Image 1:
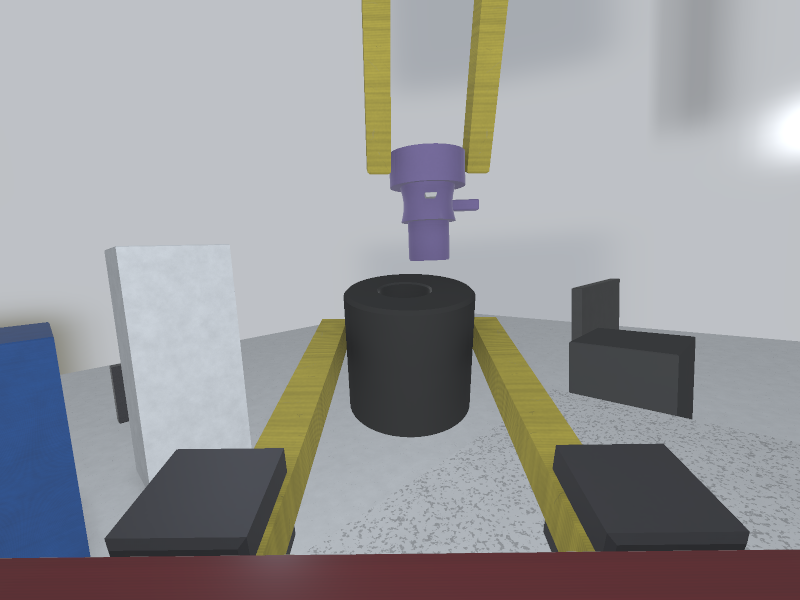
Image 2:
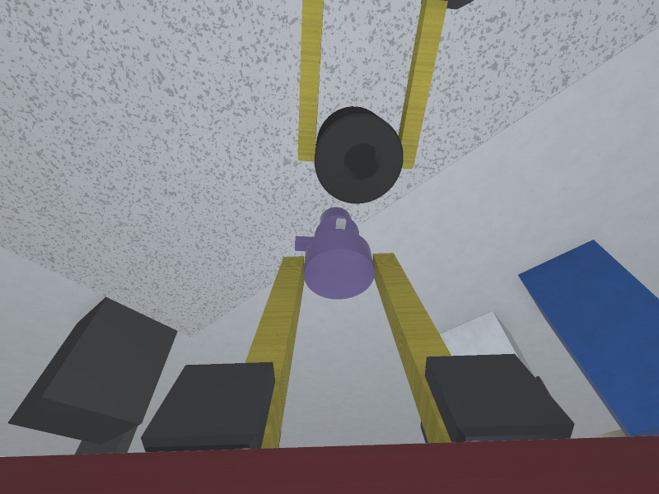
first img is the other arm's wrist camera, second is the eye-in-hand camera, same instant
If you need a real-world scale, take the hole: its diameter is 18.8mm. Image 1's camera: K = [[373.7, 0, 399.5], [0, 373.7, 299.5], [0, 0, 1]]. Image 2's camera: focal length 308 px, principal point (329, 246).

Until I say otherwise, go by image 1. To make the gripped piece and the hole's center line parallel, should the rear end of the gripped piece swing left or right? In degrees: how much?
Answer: Right, 1.9°
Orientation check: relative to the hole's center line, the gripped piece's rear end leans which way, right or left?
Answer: Left
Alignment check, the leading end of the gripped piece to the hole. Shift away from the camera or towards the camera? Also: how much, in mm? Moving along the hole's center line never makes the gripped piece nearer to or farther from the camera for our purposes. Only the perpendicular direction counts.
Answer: Towards, 33.1 mm
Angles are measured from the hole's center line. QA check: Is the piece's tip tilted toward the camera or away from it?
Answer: The tip is tilted 10.9° toward the camera.
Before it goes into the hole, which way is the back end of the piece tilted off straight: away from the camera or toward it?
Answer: The back end is tilted 10.9° away from the camera.
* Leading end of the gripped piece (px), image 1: (429, 260)
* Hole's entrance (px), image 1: (404, 289)
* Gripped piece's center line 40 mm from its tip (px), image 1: (426, 166)
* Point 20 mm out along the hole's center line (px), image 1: (404, 234)
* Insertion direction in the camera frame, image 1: [0.01, 0.95, 0.32]
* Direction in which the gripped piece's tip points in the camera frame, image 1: [0.04, 0.99, 0.13]
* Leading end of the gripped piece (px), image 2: (335, 219)
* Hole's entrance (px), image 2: (362, 162)
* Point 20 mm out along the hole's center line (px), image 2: (366, 172)
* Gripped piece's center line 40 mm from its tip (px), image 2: (338, 268)
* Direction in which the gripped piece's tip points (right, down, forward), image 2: [-0.02, -0.64, 0.77]
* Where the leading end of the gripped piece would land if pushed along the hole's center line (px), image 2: (335, 217)
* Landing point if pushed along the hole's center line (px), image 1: (429, 268)
